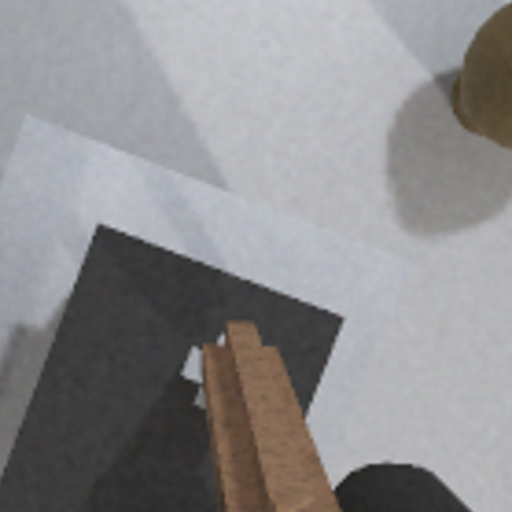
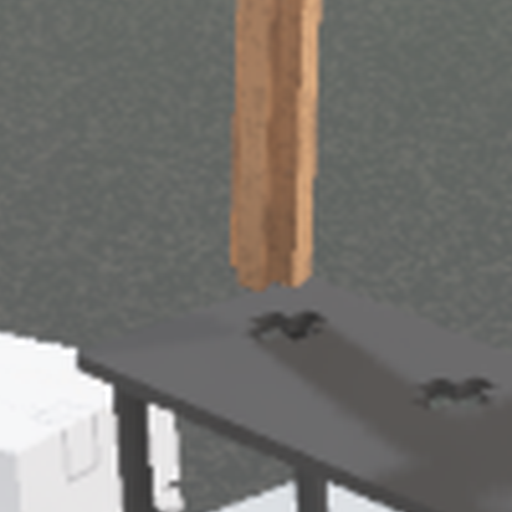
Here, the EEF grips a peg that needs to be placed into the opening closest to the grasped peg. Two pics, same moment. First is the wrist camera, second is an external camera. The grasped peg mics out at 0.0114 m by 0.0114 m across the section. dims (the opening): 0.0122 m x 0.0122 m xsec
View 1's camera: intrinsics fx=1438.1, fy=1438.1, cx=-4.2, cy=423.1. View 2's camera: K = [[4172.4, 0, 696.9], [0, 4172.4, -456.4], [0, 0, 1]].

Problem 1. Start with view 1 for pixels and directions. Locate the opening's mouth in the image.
(222, 374)

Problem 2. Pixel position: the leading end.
(238, 357)

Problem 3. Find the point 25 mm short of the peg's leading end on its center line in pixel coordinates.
(247, 395)

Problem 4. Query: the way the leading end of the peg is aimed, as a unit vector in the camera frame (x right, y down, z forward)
[0.11, -0.26, 0.96]

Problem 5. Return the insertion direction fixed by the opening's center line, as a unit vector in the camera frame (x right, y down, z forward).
[-0.01, -0.07, 1.00]

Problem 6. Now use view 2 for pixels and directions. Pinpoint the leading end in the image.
(270, 274)

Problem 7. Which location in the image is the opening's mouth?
(285, 325)

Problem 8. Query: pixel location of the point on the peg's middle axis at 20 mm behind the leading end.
(273, 156)

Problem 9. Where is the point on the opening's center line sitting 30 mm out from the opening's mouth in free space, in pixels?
(271, 132)

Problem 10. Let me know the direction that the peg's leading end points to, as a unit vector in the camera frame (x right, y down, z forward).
[-0.06, 0.93, 0.36]

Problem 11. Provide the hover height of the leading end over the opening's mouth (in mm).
7.2 mm

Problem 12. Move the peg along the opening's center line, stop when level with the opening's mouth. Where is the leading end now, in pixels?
(273, 320)

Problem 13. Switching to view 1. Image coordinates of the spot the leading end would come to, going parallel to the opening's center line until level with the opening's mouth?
(230, 356)

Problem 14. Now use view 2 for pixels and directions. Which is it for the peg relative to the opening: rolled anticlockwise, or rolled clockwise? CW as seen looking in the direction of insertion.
Anticlockwise

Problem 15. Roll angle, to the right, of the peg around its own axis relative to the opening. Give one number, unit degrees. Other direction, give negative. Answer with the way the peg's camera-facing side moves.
+19.7

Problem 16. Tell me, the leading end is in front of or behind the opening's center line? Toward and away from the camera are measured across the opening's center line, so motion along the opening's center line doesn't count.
Behind

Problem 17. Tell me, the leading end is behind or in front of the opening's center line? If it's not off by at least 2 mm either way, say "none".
Behind

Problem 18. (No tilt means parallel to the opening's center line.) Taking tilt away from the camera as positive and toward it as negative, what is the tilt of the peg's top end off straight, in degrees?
-11.5°

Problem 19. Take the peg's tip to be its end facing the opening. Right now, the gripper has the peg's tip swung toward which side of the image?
Left

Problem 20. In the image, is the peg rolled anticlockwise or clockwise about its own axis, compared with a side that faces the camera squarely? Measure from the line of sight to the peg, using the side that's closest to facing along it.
Clockwise

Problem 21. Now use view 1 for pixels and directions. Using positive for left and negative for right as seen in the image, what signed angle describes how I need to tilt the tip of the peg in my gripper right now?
6.6°
